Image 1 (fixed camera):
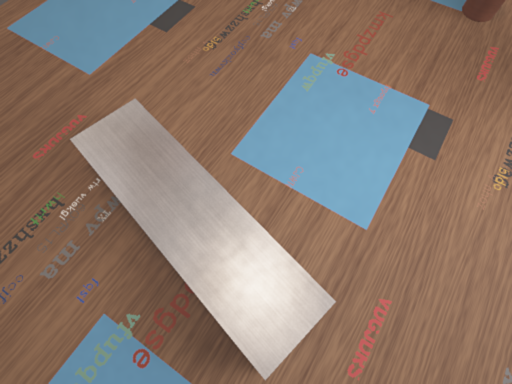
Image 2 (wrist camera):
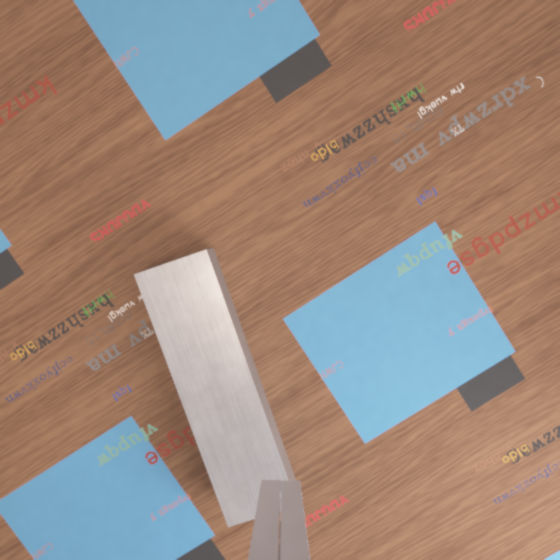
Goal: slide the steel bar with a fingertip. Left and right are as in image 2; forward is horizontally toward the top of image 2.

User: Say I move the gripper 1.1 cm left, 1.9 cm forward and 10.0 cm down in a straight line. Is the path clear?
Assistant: Yes.
